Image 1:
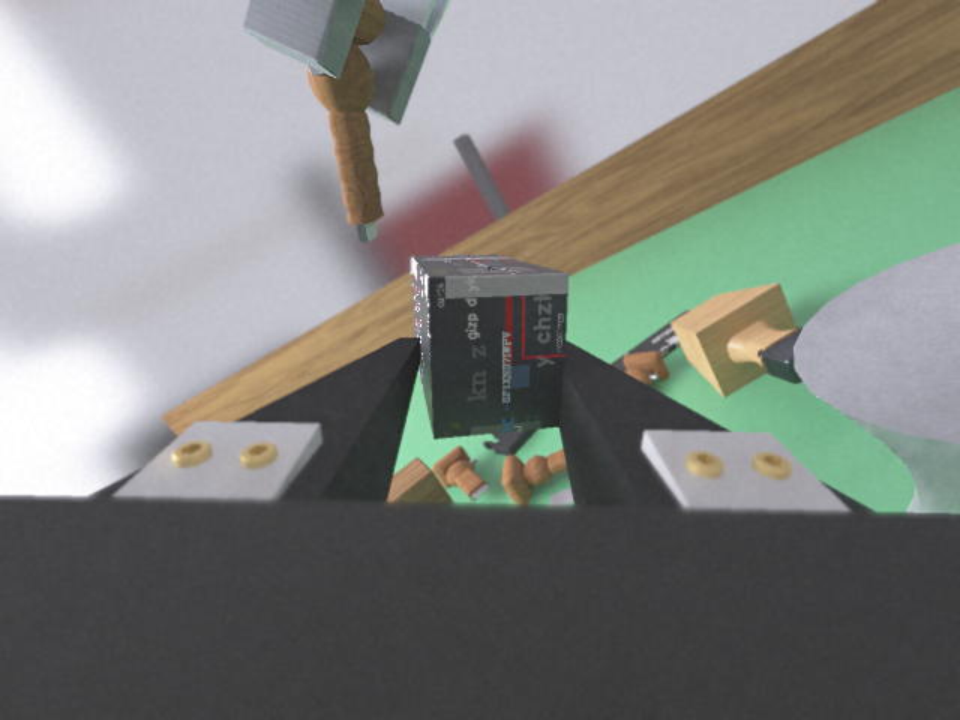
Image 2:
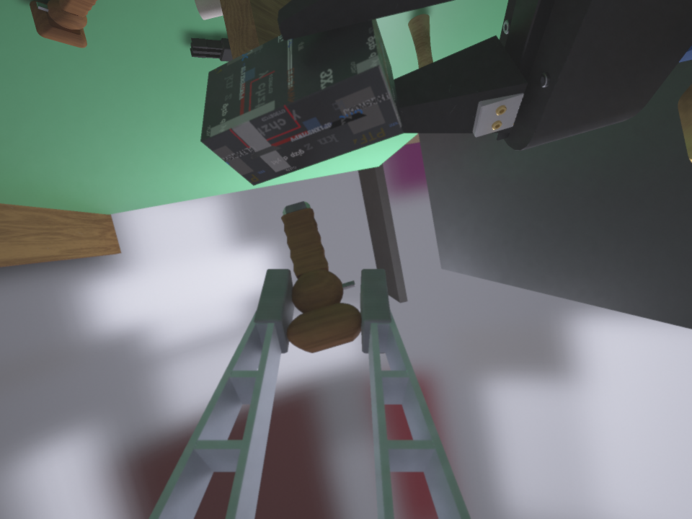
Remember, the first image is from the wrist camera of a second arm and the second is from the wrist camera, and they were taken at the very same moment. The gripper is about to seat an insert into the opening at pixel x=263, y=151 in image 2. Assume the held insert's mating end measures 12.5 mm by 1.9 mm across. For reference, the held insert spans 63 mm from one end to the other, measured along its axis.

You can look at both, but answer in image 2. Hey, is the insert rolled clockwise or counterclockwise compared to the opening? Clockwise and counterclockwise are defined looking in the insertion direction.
clockwise
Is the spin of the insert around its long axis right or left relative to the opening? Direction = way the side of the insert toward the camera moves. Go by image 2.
right
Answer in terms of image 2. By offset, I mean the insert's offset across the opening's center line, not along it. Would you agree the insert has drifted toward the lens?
No
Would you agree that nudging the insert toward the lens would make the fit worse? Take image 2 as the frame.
No
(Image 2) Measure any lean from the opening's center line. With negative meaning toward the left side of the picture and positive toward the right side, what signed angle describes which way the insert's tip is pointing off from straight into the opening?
-11°
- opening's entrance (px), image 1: [464, 258]
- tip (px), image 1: [370, 238]
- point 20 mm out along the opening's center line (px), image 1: [463, 189]
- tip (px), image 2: [294, 204]
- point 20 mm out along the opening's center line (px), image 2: [262, 197]
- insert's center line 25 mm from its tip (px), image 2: [308, 255]
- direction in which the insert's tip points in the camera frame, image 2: [-0.27, -0.89, 0.36]
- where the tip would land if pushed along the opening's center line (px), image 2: [294, 192]
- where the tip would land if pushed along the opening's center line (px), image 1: [371, 259]
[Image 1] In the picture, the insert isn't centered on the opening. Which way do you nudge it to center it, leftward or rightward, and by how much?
Rightward, 28.1 mm
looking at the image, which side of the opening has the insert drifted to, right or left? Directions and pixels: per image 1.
left
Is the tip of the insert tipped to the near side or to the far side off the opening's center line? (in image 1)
far side
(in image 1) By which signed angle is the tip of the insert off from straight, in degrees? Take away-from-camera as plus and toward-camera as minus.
+10°
